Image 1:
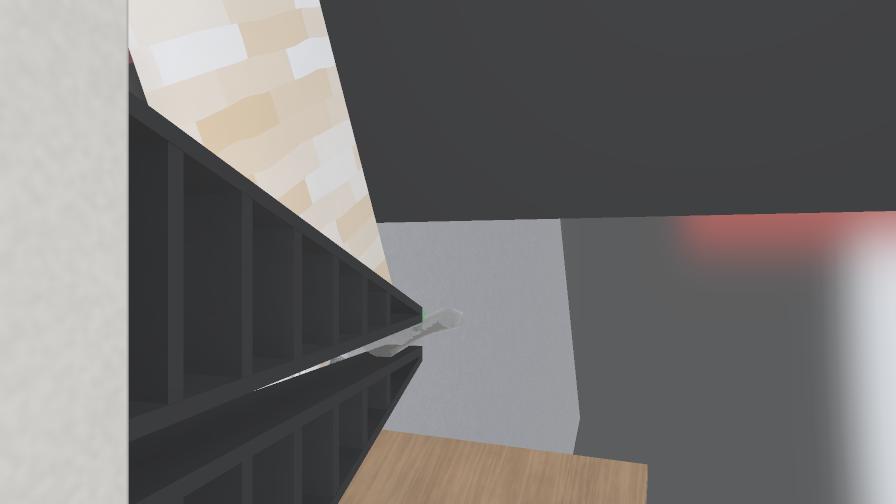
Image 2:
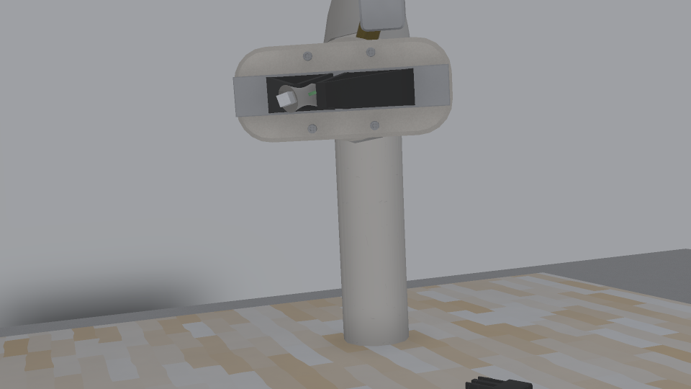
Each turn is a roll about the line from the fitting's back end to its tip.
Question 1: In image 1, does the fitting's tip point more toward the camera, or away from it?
away
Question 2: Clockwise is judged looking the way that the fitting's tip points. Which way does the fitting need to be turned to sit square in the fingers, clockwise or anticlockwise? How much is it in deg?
17 degrees anticlockwise
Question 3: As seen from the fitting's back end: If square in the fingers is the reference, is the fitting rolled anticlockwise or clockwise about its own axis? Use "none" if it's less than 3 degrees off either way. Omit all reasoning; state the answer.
clockwise
